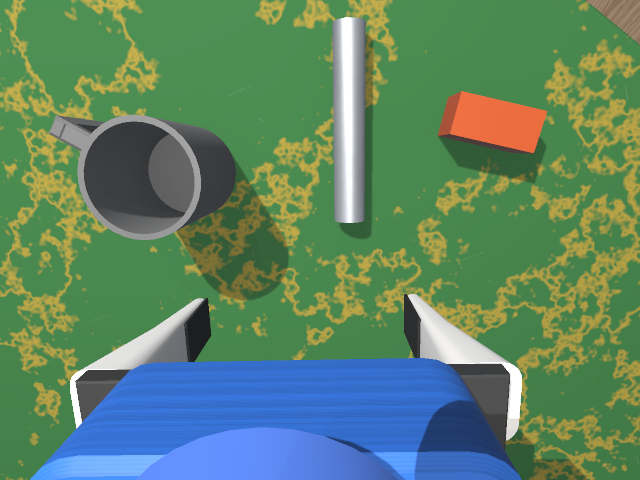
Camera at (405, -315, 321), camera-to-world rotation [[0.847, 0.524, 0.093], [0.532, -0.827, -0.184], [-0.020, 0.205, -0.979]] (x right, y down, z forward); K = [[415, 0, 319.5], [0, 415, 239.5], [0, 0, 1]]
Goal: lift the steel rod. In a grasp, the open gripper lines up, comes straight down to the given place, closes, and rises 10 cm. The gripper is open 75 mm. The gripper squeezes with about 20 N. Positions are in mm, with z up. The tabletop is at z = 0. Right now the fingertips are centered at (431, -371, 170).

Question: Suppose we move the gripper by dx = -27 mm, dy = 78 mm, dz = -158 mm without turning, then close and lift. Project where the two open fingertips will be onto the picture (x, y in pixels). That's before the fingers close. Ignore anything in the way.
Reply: (291, 127) and (395, 124)

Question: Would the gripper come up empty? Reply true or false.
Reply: false
